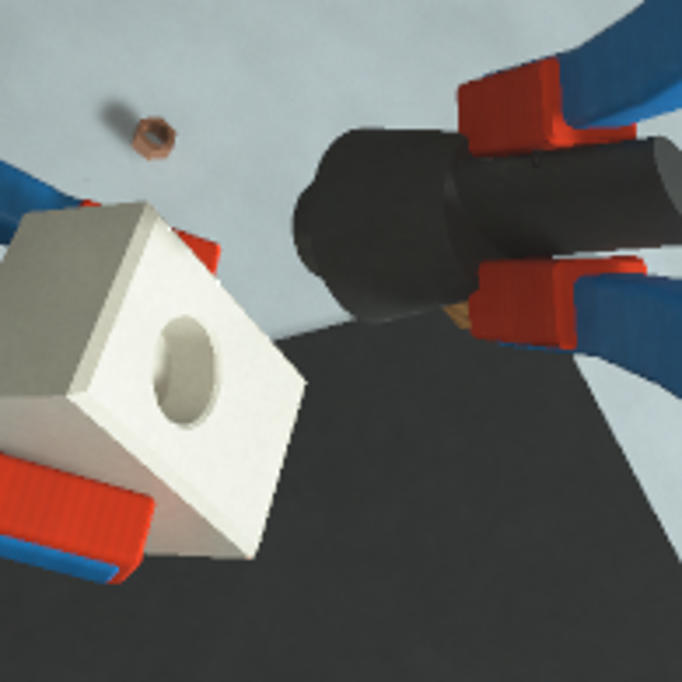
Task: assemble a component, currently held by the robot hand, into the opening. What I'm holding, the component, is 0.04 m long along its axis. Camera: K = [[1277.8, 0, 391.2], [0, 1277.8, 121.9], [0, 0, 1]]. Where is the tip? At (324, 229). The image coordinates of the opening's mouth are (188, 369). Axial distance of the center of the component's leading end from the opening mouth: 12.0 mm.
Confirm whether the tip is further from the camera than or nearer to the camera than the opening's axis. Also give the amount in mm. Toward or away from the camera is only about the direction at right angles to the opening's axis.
Further, 7.6 mm
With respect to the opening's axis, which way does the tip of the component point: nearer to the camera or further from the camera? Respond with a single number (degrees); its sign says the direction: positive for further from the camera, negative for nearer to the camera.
9.9
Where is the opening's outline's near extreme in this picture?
(155, 374)
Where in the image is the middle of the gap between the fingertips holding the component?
(504, 208)
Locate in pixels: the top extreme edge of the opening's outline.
(186, 315)
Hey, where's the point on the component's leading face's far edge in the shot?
(354, 230)
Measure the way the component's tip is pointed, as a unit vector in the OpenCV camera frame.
[-0.80, 0.13, 0.59]
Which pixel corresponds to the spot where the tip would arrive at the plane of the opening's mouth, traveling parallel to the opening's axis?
(226, 237)
